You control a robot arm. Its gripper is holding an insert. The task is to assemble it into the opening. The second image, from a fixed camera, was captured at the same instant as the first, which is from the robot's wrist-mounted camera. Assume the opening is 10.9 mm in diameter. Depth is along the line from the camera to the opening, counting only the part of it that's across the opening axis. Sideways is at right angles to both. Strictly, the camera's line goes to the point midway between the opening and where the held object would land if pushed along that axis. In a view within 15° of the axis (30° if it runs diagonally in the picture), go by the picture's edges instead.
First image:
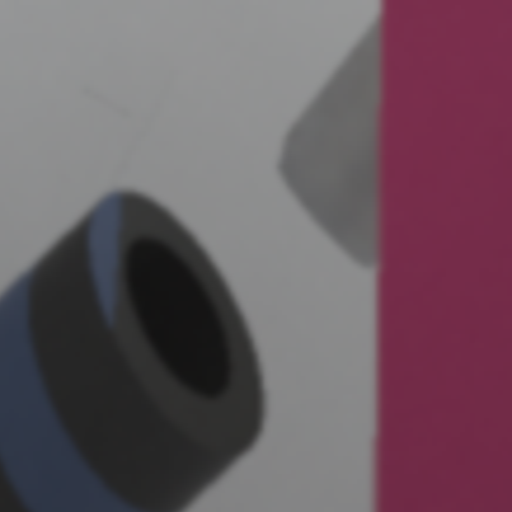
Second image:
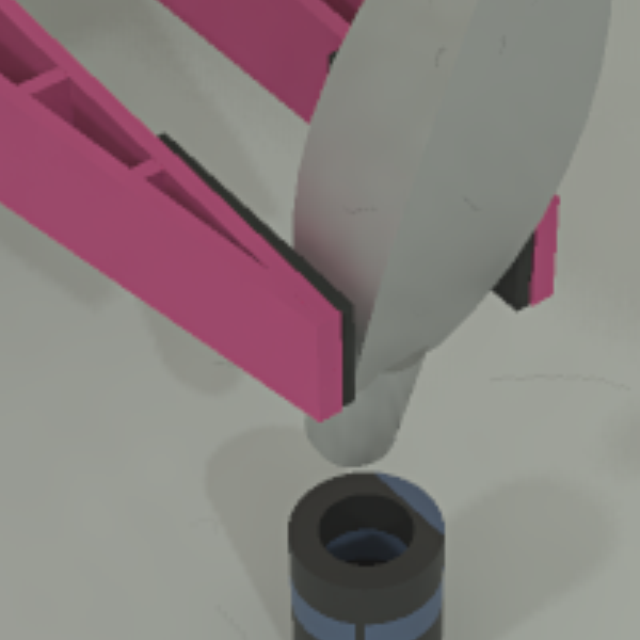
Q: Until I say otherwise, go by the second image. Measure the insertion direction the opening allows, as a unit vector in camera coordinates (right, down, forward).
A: [0.00, 0.64, 0.77]
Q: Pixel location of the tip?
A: [347, 434]
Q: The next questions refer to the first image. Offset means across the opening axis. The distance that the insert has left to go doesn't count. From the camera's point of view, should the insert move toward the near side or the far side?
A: Toward the far side.
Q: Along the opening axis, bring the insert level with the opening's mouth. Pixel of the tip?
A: [181, 348]
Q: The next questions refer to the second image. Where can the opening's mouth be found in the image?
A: [366, 529]
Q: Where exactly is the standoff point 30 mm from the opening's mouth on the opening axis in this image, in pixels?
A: [363, 337]
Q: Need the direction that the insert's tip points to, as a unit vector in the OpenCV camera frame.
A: [-0.18, 0.44, 0.88]
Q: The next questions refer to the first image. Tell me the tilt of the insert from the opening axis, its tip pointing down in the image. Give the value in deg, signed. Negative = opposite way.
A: 9
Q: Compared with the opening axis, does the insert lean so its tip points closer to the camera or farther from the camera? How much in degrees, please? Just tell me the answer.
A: 14 degrees closer
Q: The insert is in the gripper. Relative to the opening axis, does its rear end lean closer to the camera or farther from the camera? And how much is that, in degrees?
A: 14 degrees farther
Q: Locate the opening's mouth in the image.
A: [178, 314]
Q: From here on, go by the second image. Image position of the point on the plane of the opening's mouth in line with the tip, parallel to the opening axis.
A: [349, 518]
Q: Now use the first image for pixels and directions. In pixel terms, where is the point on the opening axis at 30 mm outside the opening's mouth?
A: [482, 28]
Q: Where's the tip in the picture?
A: [323, 215]
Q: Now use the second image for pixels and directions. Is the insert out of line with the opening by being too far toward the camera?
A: No
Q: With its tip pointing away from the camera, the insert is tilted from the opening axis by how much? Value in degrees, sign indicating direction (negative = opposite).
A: 13
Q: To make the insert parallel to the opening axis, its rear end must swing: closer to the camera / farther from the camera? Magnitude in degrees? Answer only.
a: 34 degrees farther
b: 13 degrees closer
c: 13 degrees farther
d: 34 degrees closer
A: c
